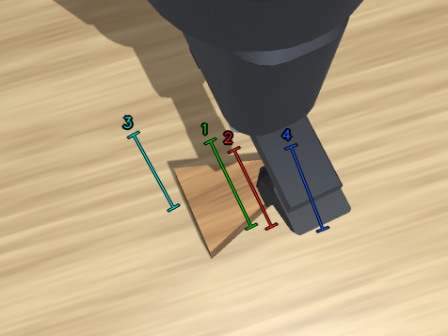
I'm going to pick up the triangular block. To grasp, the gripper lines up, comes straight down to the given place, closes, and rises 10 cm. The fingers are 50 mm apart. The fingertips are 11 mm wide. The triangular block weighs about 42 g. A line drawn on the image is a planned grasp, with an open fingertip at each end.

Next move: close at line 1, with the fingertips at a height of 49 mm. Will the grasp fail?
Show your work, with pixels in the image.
Open fingertips: [210, 141] and [251, 226]
Way in: clear.
Between the pads: nothing. They close 12 mm short of it.
Answer: Yes.
